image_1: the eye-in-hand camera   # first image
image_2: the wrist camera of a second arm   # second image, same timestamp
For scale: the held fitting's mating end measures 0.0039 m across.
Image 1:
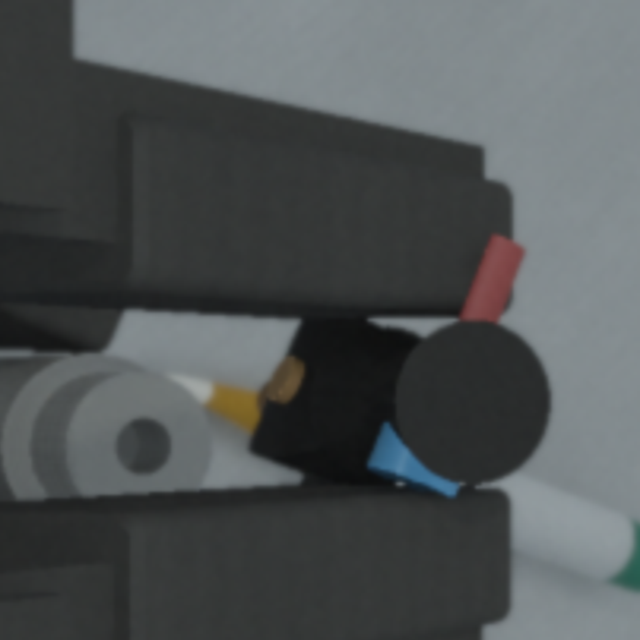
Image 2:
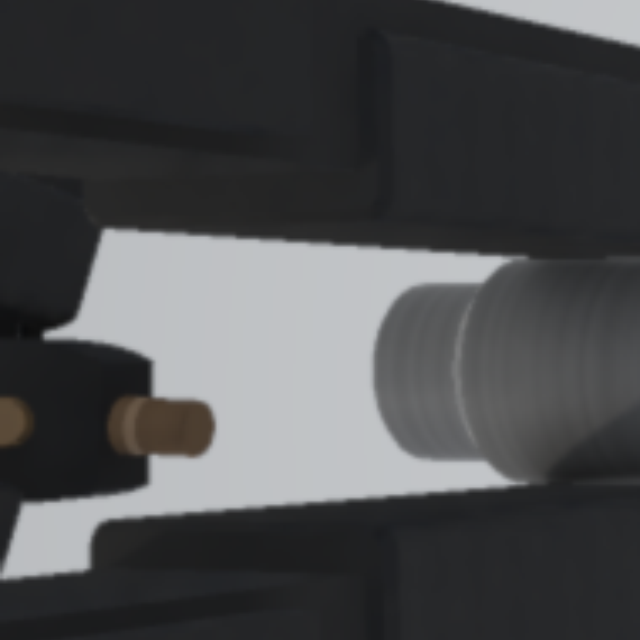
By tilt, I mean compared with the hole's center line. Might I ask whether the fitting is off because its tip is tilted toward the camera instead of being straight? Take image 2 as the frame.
No
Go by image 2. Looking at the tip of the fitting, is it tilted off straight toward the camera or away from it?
Away
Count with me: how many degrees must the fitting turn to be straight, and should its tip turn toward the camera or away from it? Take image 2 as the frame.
9 degrees, toward the camera.
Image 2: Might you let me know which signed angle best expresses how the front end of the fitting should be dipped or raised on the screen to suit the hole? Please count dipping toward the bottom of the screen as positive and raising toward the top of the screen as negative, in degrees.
-3°
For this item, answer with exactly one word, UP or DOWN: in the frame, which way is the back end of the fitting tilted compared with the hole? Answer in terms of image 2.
UP
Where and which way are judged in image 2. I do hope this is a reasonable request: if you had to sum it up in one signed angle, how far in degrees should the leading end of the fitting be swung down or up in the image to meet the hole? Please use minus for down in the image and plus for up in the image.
+3°
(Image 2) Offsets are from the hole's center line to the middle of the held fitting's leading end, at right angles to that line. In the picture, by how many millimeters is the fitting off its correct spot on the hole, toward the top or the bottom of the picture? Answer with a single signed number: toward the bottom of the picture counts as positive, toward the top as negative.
+3.7 mm
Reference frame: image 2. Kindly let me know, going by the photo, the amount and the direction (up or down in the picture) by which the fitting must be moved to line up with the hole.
Up, 3.7 mm
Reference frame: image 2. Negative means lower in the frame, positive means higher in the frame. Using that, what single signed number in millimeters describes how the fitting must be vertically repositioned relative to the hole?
+3.7 mm
